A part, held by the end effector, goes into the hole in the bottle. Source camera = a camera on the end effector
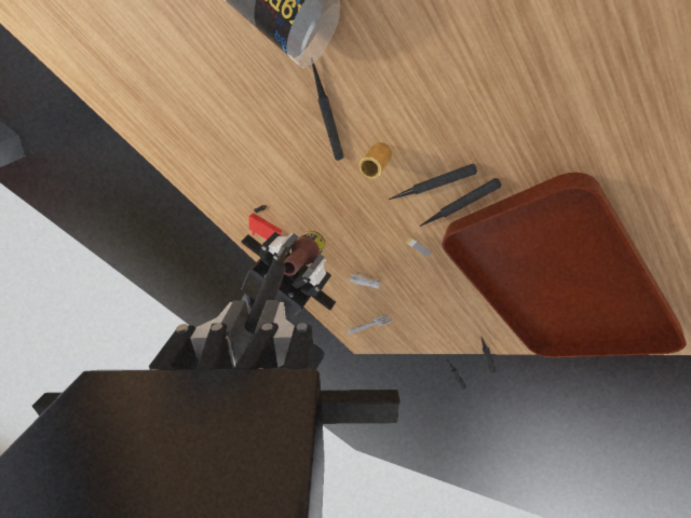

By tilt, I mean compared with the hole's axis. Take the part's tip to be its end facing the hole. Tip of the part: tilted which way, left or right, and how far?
10° to the left
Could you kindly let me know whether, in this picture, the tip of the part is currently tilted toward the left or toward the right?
The tip is tilted toward the left.
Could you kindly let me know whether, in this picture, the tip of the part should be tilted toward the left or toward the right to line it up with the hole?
The tip should be tilted toward the right.
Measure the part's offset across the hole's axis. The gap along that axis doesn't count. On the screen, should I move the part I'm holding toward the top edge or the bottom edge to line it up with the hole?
bottom
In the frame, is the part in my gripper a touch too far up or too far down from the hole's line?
up
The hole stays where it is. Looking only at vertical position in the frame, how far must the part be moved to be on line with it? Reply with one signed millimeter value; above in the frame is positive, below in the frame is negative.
-28.4 mm
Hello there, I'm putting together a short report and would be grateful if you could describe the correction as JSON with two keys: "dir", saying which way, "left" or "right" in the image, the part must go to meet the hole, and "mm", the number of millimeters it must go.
{"dir": "left", "mm": 9.8}
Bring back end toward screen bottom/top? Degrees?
Toward screen top, 8°
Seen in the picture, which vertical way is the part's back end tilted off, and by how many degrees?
Down, 8°
